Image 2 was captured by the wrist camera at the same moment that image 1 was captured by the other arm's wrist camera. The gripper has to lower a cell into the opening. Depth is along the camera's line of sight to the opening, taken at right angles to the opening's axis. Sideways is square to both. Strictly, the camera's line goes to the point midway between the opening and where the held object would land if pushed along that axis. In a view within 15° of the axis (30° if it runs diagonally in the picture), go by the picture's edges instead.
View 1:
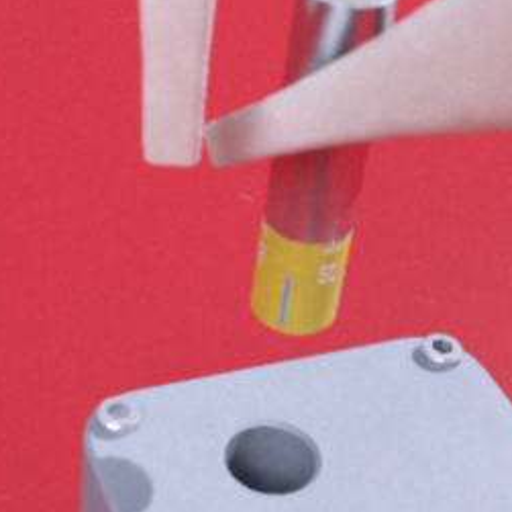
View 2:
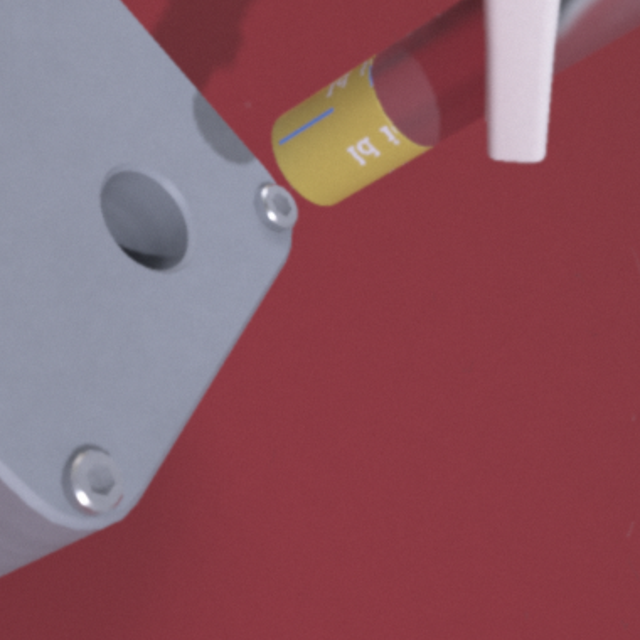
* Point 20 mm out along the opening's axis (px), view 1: x=290, y=342
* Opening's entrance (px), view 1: x=270, y=455
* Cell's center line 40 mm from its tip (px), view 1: x=343, y=15
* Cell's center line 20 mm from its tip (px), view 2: x=455, y=69
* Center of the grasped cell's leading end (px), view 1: x=292, y=308
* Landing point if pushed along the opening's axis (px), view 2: x=165, y=248
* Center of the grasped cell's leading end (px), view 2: x=306, y=161
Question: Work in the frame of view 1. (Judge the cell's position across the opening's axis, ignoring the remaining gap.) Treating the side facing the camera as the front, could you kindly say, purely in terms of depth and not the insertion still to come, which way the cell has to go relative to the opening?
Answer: Toward the front
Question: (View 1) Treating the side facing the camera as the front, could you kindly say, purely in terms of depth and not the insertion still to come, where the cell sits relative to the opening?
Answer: Behind it
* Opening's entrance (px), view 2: x=150, y=217
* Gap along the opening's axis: 22 mm
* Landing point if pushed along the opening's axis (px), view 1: x=270, y=434
